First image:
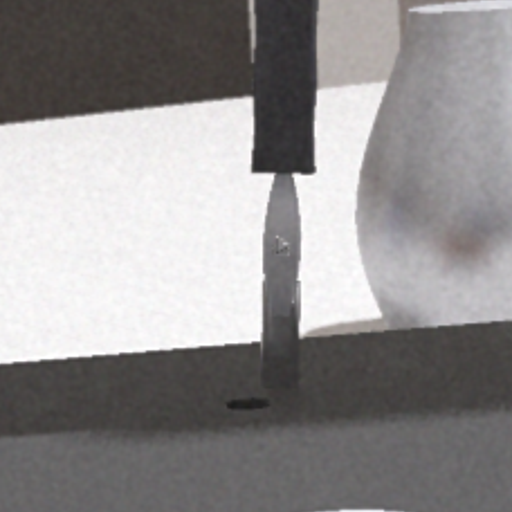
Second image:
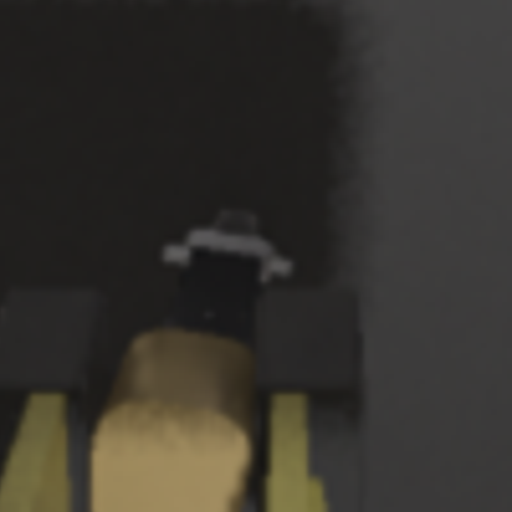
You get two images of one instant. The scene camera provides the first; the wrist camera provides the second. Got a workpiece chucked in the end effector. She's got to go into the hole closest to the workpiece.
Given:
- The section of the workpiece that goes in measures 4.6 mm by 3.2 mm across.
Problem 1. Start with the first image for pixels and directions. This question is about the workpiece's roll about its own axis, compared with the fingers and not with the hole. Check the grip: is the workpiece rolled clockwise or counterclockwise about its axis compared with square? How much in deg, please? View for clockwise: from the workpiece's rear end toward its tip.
9° clockwise
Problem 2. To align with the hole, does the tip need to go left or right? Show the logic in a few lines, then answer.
Tip at (279, 386), hole at (248, 403)
Gap along the axis ≈ 1.1 mm
Pushed straight in, it lands at (280, 399)
Its miss has a component of 32.6 px right
Scale that way ≈ 12.17 px/mm
Offset = 32.6 / 12.17 = 2.7 mm
=> Left
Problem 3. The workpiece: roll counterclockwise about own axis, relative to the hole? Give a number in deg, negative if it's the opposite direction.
-9
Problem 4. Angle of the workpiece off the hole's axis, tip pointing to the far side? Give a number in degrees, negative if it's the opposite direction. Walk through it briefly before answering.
If it were straight, the workpiece would be seen about 80° from end-on
It's seen about 83° from end-on
Its rear end leans 83 - 80 = 3° to the far side, so its tip points to the near side
=> -3
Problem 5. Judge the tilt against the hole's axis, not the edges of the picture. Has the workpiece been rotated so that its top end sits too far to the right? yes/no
yes
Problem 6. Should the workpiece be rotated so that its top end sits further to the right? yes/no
no
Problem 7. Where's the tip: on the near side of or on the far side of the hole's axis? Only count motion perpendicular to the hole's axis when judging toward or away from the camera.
Far side
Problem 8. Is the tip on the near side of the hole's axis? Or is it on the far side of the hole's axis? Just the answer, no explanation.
Far side
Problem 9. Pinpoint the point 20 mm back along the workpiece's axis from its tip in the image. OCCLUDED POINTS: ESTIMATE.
(284, 143)
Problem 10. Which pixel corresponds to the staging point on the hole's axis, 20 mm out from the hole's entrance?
(232, 162)
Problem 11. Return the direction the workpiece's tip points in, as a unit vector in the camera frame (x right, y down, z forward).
[-0.01, 0.99, 0.12]
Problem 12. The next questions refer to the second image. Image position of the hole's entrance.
(244, 244)
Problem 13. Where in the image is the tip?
(237, 223)
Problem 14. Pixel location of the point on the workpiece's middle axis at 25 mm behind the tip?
(216, 299)
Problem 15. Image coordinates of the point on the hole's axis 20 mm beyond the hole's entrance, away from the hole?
(239, 321)
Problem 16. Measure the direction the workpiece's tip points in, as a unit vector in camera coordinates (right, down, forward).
[0.05, -0.30, 0.95]
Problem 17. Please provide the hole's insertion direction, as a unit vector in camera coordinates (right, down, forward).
[0.00, -0.38, 0.92]
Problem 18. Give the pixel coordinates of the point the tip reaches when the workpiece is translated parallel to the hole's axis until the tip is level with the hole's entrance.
(237, 219)
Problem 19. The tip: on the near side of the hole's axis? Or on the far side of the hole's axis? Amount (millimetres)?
2.7 mm to the near side
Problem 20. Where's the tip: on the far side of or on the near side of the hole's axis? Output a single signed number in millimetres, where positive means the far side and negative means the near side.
-2.7
